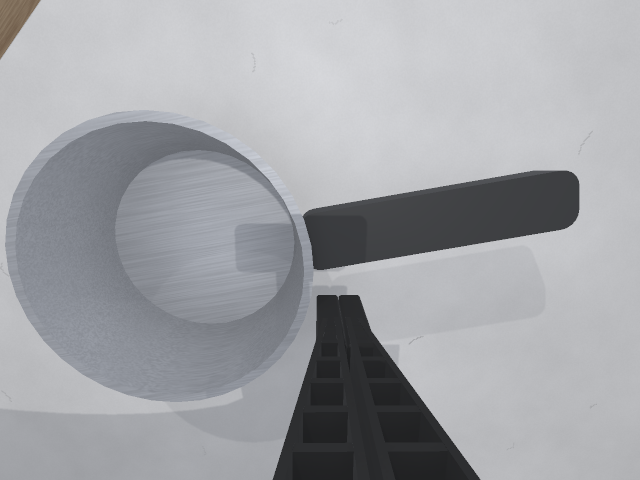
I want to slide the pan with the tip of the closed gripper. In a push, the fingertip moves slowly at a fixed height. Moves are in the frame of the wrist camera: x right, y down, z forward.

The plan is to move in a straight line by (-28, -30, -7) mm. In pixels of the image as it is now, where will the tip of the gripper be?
(271, 249)

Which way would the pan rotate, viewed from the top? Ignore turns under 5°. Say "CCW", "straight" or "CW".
CCW

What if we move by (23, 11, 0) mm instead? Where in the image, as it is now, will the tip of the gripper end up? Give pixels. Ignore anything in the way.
(389, 342)
